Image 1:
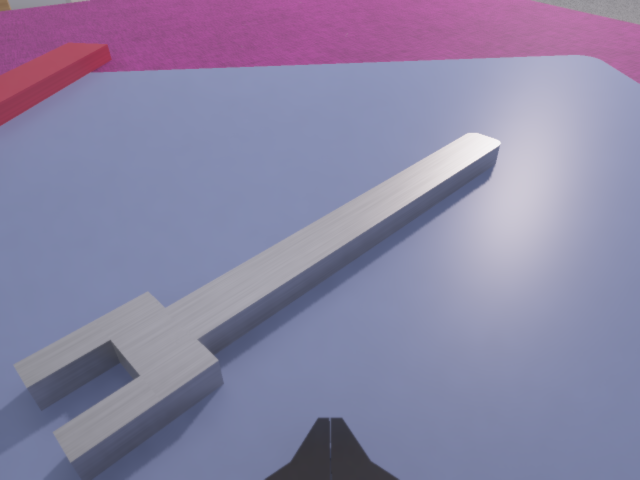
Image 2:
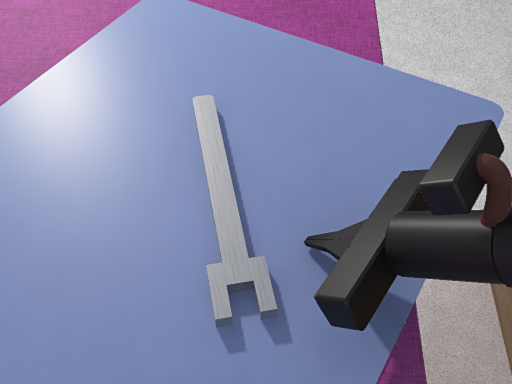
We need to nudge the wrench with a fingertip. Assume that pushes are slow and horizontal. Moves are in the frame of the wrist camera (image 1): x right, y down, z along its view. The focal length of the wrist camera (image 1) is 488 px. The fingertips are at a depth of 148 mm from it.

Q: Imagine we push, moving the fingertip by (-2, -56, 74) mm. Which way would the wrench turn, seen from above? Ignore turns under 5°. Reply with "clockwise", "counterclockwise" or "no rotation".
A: no rotation

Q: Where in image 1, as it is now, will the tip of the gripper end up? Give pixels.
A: (322, 237)

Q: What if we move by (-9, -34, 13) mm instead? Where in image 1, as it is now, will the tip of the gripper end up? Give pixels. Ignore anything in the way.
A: (302, 304)

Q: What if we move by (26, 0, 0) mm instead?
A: (414, 422)
